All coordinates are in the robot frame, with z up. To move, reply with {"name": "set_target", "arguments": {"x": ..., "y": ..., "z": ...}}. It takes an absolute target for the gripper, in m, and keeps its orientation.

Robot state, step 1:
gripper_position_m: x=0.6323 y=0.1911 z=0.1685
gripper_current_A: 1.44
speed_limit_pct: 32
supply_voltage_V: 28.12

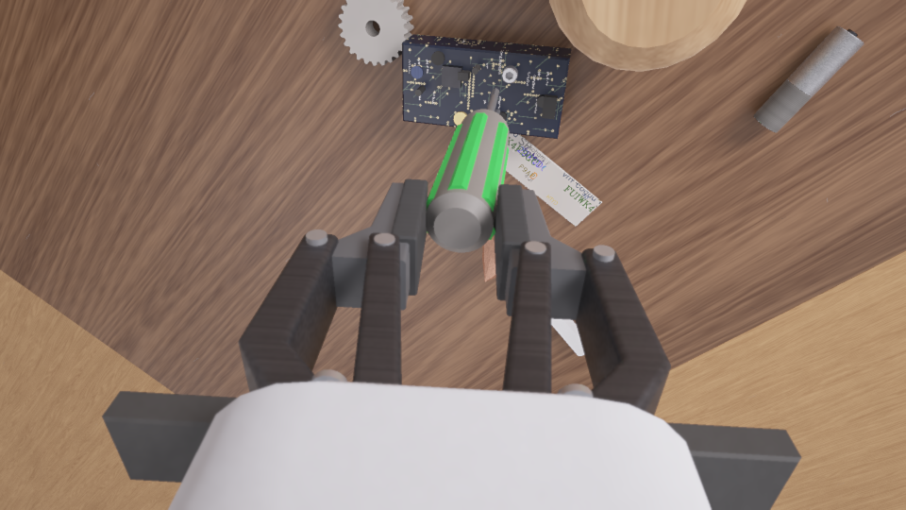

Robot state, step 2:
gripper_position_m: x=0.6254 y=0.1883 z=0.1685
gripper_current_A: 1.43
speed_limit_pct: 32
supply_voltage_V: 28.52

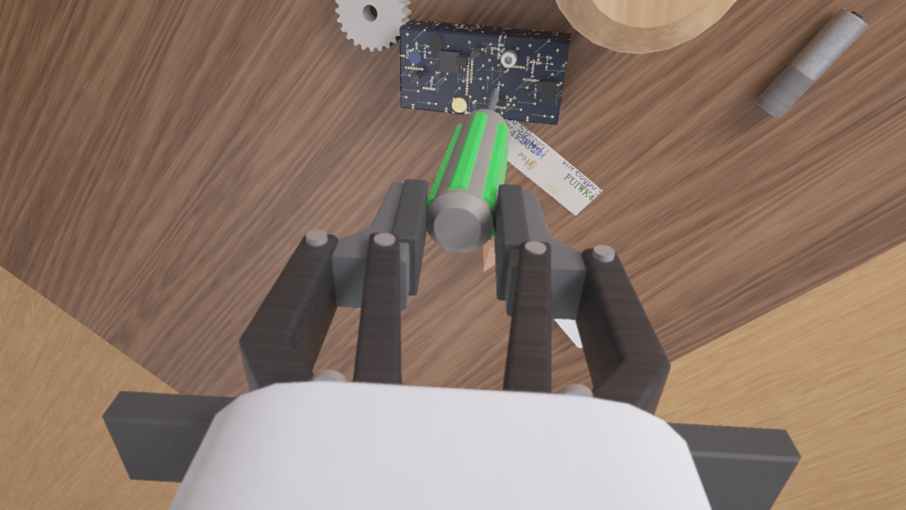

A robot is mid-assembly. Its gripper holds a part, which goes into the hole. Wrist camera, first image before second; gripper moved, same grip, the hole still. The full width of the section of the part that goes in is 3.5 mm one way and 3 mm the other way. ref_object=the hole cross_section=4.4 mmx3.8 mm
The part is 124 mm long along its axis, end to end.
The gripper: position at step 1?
x=0.6323 y=0.1911 z=0.1685
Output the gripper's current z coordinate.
0.1685
